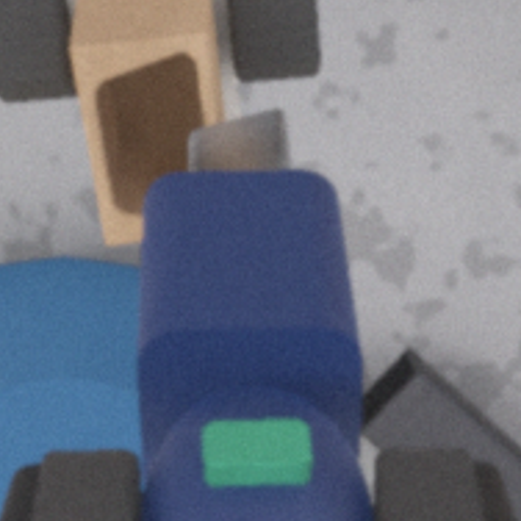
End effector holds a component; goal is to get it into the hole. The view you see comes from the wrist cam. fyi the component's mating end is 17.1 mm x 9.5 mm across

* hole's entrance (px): (155,145)
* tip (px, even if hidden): (238,188)
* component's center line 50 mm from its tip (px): (254,502)
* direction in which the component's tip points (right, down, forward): [-0.04, -0.65, 0.76]
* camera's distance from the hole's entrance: 16.1 cm
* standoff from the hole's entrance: 0.9 mm
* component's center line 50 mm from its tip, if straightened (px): (254,502)
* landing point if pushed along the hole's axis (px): (238,184)

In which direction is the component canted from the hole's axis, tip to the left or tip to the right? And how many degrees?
0°

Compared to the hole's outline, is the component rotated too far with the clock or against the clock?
with

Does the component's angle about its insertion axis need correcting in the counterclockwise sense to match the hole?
Yes.

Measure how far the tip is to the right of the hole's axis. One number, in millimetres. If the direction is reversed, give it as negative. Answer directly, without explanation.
8.0

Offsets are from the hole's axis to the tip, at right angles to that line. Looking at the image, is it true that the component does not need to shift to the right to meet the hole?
Yes

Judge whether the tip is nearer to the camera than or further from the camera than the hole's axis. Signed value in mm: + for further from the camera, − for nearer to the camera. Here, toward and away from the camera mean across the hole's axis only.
4.1
